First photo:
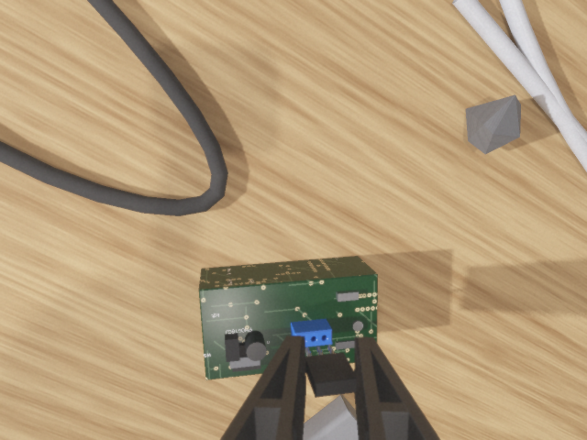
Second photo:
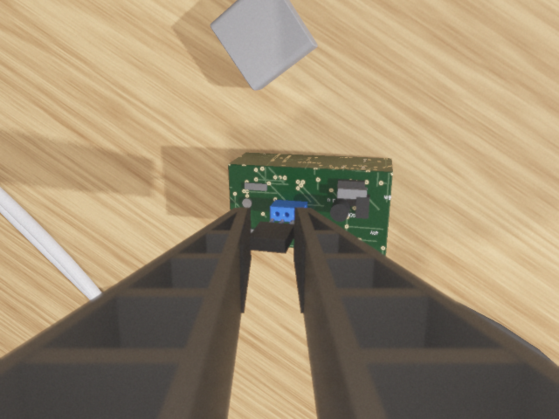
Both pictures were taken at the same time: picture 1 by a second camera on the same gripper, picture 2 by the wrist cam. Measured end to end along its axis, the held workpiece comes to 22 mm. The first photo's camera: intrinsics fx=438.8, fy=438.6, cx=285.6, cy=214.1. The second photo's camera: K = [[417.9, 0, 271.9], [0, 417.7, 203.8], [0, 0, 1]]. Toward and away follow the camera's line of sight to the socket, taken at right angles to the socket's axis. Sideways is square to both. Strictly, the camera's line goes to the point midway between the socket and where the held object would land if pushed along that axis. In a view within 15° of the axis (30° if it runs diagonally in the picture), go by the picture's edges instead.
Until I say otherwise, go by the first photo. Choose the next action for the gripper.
It's lined up and straight, so push it straight in.
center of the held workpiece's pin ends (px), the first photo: (318,348)
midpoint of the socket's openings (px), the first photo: (314,339)
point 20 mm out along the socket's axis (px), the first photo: (329,372)
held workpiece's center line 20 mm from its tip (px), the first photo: (335,384)
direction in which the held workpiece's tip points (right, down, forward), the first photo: [-0.15, -0.19, 0.97]
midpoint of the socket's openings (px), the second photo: (286,214)
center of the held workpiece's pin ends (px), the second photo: (282,220)
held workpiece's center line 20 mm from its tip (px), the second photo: (268,243)
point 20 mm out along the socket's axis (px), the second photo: (273,235)
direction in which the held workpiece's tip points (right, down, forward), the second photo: [0.24, -0.31, 0.92]
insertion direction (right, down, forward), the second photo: [0.24, -0.31, 0.92]
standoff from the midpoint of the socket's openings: 6.1 mm
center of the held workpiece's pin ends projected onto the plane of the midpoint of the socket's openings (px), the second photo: (286,214)
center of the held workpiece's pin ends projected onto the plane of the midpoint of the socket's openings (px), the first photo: (314,339)
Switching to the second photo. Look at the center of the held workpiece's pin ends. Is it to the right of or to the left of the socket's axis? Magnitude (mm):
0.0 mm
